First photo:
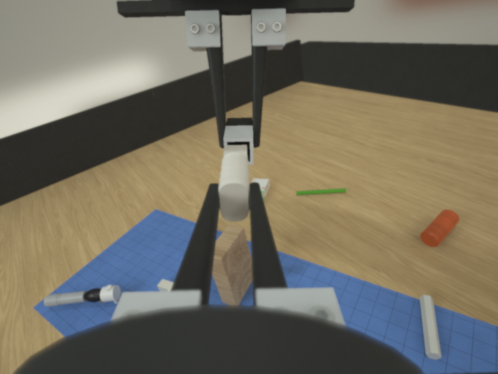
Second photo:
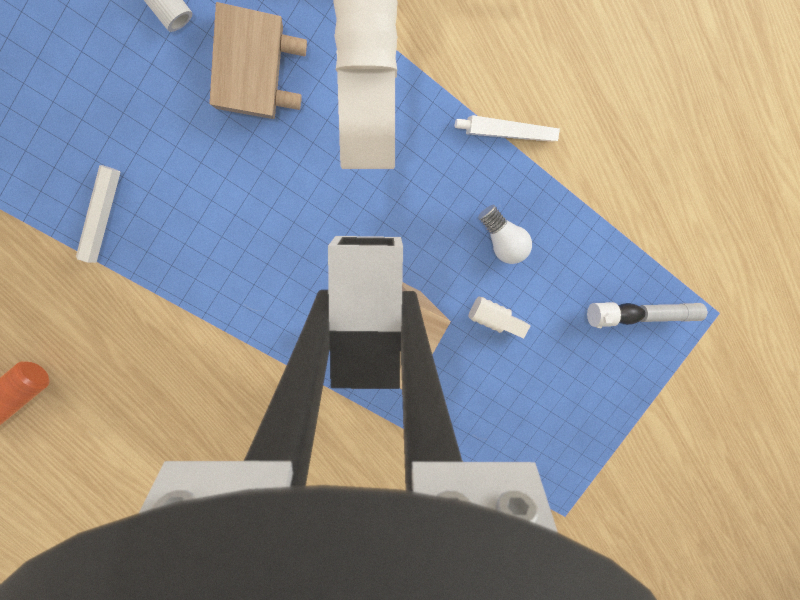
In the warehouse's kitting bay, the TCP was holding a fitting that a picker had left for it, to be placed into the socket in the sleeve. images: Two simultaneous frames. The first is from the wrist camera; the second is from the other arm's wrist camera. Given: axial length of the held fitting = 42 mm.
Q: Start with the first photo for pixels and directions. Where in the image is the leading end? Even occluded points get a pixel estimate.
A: (236, 154)
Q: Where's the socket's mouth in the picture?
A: (238, 152)
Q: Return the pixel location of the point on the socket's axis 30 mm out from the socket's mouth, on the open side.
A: (237, 180)
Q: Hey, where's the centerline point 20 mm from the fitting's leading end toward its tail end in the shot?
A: (235, 174)
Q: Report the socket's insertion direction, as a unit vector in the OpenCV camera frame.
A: [0.00, -0.54, 0.84]
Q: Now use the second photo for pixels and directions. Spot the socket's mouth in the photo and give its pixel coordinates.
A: (367, 241)
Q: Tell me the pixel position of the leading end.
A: (369, 168)
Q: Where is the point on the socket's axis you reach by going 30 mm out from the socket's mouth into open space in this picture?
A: (367, 96)
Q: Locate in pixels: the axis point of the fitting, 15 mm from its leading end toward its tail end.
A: (367, 87)
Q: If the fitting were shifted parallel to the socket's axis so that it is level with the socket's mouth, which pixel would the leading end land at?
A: (368, 245)
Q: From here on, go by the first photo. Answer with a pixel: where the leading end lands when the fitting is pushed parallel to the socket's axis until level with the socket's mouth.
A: (237, 141)
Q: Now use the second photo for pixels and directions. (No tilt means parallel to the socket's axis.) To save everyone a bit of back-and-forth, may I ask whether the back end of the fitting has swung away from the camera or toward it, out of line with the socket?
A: Toward
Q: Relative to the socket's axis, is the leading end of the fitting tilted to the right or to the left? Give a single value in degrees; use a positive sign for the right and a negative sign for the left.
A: +1.2
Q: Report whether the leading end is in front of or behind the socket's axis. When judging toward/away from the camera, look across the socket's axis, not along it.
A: in front
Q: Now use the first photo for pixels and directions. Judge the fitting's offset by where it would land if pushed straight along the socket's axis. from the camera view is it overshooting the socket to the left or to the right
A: to the left
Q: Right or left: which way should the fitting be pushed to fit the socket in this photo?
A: It should be pushed to the right.
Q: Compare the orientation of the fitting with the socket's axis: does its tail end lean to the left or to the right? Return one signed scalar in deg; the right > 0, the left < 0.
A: +0.9
